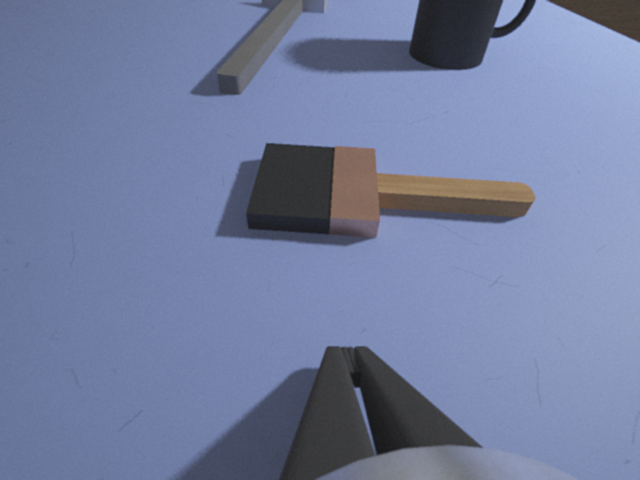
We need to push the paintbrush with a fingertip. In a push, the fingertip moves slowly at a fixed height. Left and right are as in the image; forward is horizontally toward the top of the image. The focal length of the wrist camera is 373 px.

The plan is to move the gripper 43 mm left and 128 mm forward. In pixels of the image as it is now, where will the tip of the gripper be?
(269, 163)

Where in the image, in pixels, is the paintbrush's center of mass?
(359, 188)

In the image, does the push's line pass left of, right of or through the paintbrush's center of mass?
Left of it

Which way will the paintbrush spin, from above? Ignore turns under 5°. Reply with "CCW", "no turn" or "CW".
CW

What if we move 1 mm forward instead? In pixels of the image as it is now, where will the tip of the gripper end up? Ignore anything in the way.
(346, 350)

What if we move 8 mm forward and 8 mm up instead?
(347, 326)

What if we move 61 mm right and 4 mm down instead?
(492, 359)

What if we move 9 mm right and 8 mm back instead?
(369, 372)

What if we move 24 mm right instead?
(404, 354)
